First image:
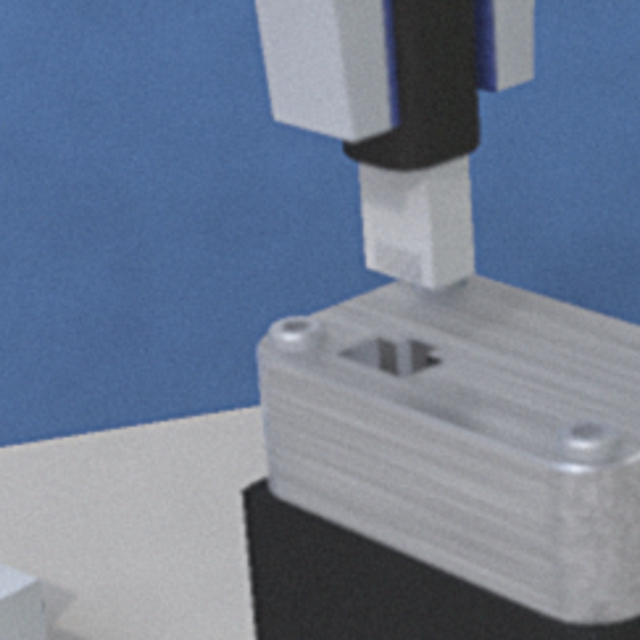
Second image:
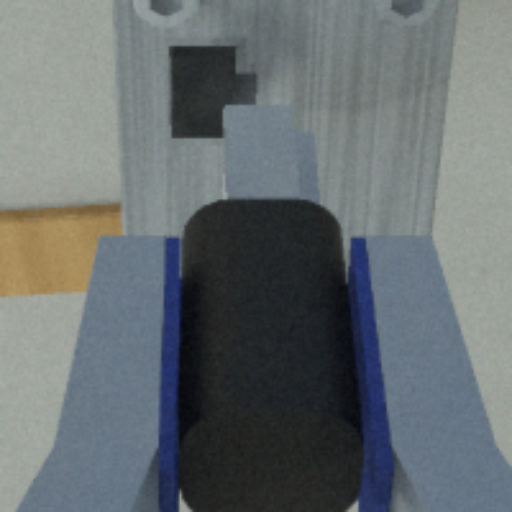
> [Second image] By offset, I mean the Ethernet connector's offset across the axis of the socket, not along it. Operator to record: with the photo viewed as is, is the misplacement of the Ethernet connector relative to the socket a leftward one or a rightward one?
Rightward

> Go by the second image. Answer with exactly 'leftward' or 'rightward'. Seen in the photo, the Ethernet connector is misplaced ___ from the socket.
rightward

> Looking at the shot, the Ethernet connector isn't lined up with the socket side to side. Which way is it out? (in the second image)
Right
